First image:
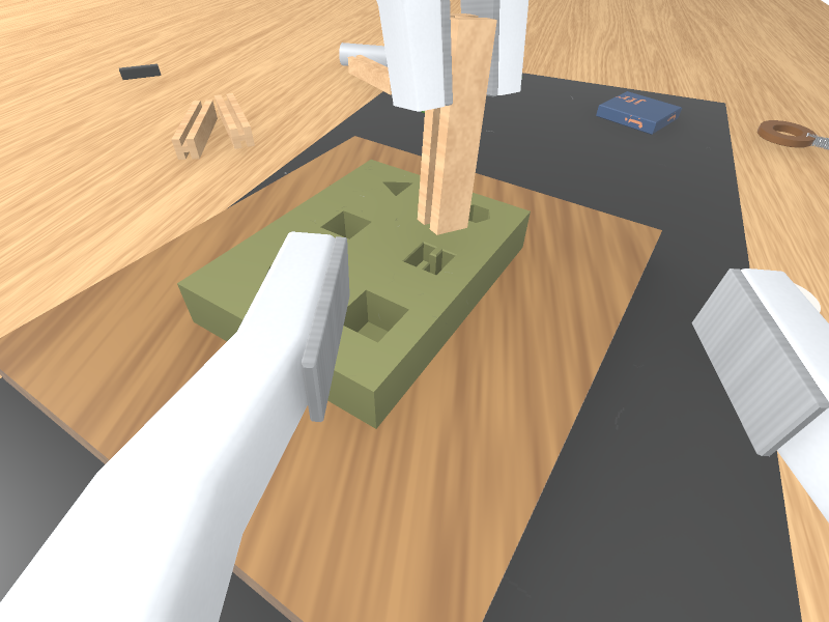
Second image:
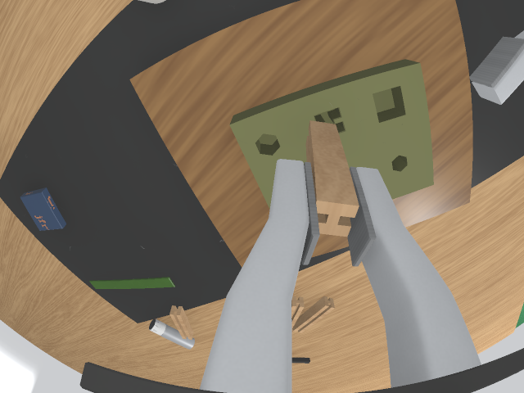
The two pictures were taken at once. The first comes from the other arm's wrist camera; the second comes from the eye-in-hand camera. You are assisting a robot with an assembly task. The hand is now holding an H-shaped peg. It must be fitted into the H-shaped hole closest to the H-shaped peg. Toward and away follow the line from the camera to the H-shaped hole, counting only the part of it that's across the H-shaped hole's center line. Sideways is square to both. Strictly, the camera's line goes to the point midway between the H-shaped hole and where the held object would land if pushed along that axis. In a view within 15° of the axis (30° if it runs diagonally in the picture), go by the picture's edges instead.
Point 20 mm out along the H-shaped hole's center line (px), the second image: (338, 136)
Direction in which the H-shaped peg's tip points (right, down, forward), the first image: [-0.06, 0.80, 0.60]
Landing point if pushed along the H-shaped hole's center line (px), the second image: (317, 127)
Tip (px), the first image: (442, 223)
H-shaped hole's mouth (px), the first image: (429, 257)
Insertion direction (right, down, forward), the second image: [0.02, -0.55, 0.84]
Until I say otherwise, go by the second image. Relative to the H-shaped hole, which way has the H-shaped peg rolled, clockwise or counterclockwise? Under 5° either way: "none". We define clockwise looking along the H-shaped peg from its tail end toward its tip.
Clockwise
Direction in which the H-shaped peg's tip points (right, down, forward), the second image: [0.12, -0.60, 0.79]
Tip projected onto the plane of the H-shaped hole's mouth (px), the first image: (440, 247)
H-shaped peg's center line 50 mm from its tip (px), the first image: (458, 71)
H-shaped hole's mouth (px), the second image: (330, 123)
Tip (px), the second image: (320, 134)
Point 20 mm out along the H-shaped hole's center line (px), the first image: (432, 210)
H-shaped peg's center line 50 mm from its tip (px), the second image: (329, 193)
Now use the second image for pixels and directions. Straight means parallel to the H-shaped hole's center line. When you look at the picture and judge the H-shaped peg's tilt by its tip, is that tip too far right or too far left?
The tip is too far right.
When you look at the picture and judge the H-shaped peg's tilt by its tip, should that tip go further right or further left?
The tip should go further left.
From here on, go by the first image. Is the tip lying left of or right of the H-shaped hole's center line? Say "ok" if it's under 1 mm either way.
Right
